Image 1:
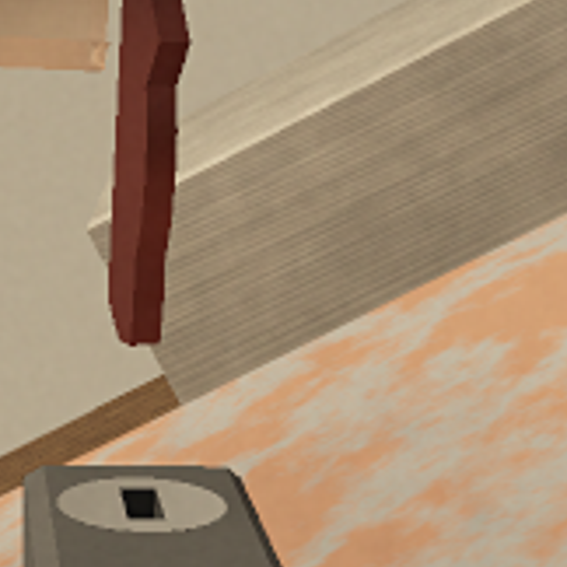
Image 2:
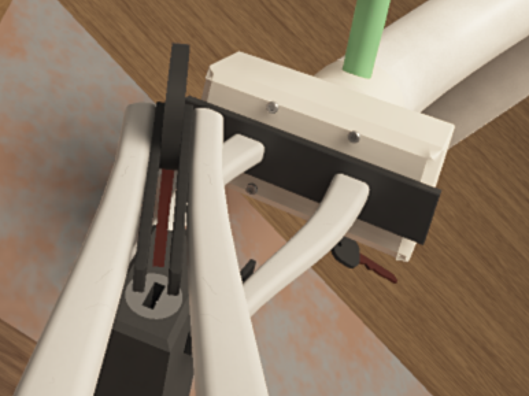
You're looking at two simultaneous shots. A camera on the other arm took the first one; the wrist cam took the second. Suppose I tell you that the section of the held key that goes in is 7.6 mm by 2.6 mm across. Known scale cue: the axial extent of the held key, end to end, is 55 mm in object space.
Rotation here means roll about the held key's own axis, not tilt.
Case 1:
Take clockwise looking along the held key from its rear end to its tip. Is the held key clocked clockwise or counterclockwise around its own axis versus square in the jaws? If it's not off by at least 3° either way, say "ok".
ok
